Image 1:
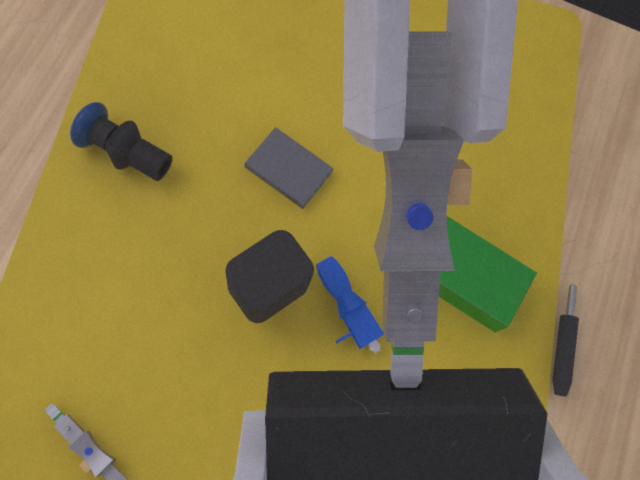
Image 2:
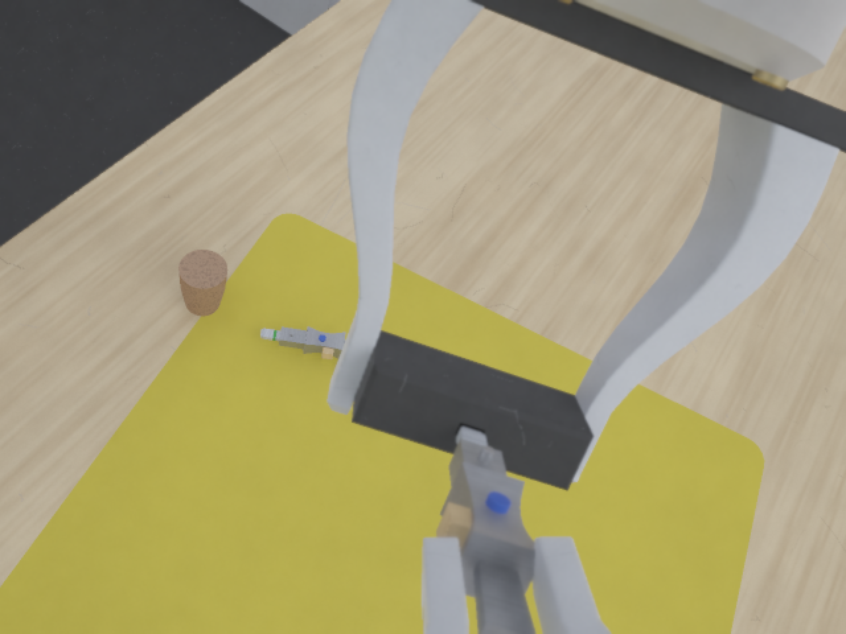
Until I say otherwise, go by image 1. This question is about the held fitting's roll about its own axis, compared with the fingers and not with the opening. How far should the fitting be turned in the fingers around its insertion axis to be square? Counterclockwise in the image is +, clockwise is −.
19.3°
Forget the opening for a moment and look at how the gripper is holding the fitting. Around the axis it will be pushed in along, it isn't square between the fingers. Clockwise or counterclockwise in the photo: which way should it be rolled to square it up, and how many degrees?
counterclockwise, 19.3 degrees
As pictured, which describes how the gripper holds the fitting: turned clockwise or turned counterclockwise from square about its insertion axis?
It's held turned clockwise from square.
